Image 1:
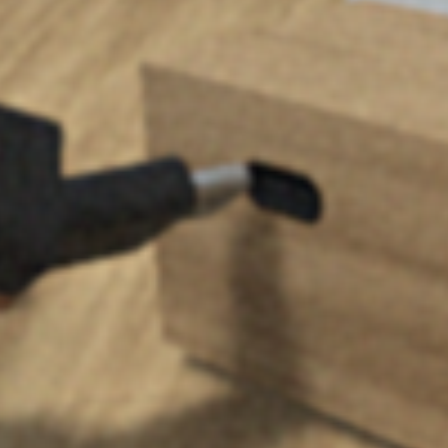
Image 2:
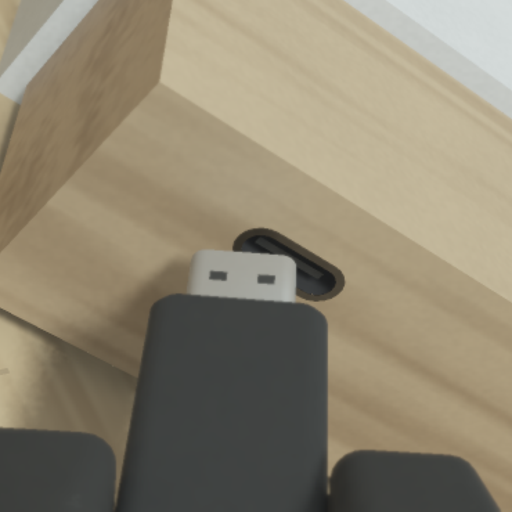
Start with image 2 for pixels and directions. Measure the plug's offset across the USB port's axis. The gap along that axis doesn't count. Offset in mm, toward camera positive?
2.6 mm
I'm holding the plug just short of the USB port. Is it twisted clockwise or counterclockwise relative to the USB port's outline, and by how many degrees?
Counterclockwise, 35 degrees.
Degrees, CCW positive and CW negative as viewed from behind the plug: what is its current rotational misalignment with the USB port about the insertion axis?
35°
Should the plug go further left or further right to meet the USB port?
right
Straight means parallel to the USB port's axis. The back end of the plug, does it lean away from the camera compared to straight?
No
